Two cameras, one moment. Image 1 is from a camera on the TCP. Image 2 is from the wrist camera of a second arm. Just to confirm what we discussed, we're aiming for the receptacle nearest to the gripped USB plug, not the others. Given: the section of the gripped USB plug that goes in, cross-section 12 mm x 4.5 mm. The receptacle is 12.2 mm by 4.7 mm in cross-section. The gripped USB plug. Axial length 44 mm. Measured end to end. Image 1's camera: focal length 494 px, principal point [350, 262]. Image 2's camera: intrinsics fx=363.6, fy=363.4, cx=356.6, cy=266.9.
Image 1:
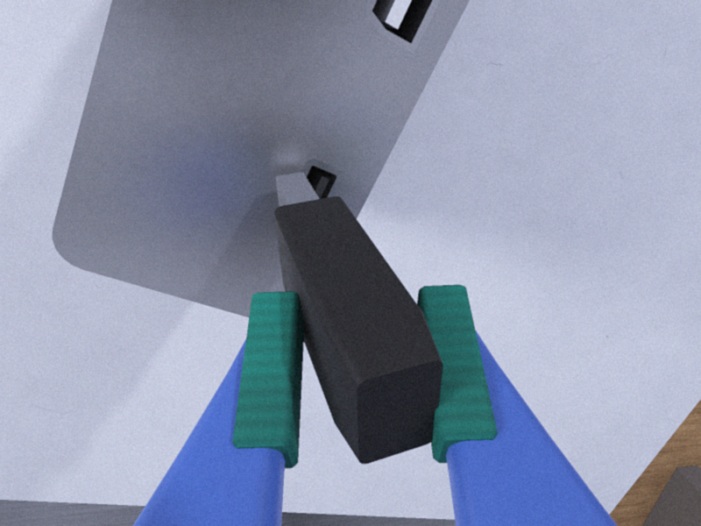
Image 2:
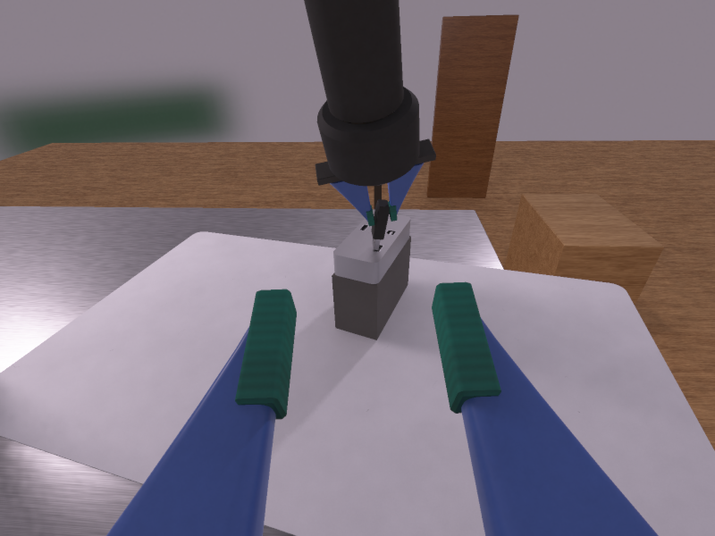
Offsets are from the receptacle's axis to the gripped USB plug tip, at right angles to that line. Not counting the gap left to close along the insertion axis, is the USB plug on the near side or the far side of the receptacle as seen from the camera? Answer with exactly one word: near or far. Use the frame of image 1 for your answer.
near
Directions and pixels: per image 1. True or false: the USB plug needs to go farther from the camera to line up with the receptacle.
True
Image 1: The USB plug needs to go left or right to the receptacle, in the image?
Right
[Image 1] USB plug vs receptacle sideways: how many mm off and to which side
2.9 mm, left
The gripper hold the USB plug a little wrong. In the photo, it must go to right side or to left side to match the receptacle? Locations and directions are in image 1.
Right side
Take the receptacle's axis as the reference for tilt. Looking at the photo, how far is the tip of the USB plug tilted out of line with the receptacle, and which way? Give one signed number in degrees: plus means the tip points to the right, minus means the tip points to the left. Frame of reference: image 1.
-7.2°
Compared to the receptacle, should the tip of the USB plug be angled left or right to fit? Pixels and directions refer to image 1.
Right.
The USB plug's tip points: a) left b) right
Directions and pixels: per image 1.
a
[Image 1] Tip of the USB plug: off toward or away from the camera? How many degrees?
Toward, 6.7°
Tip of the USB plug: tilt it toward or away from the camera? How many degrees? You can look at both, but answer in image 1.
Away, 6.7°
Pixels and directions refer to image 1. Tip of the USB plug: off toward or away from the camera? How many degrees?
Toward, 6.7°
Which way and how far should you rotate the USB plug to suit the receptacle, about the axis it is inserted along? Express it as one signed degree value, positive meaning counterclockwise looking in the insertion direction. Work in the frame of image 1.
-29.6°
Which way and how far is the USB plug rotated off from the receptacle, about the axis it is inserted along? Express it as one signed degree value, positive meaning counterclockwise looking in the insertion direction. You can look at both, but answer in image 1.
+29.6°
